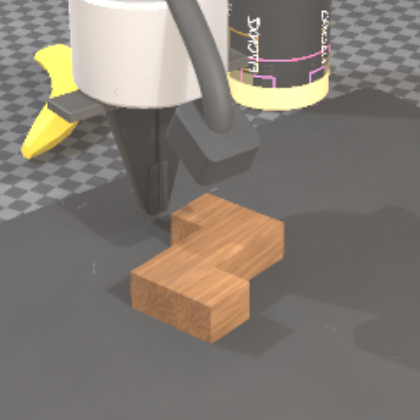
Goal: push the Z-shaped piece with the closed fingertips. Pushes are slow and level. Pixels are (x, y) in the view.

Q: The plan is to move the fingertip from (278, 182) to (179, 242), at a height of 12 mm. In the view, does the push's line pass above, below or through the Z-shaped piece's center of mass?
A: Above it

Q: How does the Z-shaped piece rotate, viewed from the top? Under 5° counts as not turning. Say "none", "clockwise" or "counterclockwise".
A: counterclockwise
